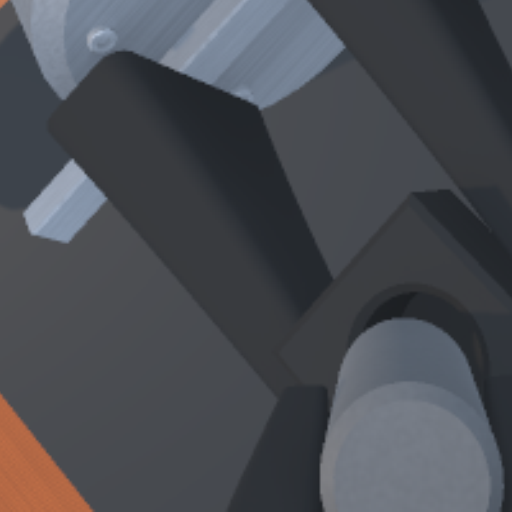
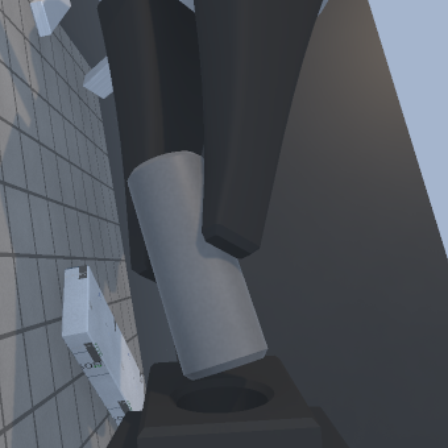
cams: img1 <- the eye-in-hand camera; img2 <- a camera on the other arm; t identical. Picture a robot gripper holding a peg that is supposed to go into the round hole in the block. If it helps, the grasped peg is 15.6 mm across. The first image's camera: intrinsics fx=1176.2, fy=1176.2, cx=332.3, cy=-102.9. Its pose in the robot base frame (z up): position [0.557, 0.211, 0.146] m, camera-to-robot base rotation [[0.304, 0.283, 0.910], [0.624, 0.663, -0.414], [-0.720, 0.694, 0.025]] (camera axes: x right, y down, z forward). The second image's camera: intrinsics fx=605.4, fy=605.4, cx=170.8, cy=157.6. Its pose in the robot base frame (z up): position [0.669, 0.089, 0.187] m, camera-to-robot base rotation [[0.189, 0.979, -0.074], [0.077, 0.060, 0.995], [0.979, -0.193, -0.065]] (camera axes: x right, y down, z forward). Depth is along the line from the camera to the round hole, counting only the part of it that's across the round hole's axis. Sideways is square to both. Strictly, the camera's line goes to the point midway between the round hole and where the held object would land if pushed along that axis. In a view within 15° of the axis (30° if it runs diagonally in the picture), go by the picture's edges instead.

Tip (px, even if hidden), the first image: [405, 386]
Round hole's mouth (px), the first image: [416, 362]
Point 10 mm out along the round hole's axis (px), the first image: [387, 376]
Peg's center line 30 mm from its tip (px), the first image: [409, 454]
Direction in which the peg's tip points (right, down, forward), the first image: [0.05, 0.20, 0.98]
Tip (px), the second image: [228, 368]
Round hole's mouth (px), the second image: [221, 394]
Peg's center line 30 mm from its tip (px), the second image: [177, 209]
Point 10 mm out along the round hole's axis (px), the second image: [217, 335]
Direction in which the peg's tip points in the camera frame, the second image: [0.29, 0.90, -0.32]
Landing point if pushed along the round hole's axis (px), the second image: [229, 391]
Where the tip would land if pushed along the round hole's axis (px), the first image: [416, 381]

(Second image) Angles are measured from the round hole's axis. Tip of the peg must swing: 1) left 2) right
1

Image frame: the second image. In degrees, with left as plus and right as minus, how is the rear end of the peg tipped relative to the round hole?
+14°

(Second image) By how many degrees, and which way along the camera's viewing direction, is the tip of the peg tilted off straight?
15° toward the camera

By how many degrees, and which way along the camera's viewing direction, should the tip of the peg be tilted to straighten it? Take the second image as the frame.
15° away from the camera

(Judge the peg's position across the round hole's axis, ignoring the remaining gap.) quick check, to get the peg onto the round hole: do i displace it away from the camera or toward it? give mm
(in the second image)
toward the camera, 1.5 mm

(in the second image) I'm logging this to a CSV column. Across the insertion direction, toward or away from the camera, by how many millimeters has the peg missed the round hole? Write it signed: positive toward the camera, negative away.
-1.5
